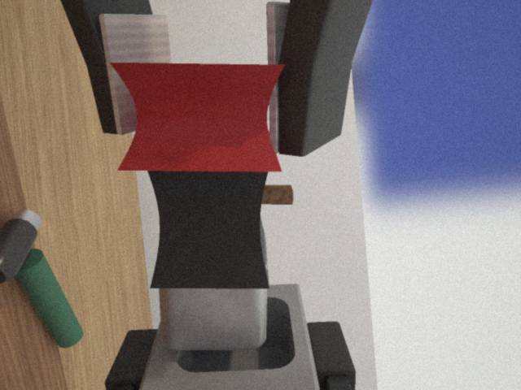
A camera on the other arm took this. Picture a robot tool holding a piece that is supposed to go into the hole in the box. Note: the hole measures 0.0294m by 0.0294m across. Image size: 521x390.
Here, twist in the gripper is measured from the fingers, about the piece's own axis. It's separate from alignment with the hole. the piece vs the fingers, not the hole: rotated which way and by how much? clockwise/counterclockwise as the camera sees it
counterclockwise, 31°
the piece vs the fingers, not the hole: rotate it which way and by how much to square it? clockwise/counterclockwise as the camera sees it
clockwise, 31°
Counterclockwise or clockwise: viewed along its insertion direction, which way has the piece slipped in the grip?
It has slipped counterclockwise in the grip.
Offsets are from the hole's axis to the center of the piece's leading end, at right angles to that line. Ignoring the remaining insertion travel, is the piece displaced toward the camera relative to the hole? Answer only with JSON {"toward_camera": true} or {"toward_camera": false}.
{"toward_camera": false}
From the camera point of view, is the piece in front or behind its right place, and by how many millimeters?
Behind, 1.6 mm
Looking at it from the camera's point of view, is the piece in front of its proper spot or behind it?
behind
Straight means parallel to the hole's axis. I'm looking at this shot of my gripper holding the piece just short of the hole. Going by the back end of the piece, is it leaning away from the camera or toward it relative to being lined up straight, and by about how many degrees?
Away from the camera, 6°
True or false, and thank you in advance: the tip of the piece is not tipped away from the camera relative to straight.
True
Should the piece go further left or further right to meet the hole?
right
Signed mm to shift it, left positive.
-5.1 mm
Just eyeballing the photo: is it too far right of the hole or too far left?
It's too far left.
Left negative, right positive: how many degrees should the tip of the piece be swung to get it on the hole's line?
3°
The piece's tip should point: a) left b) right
b
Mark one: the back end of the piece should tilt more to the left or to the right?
left
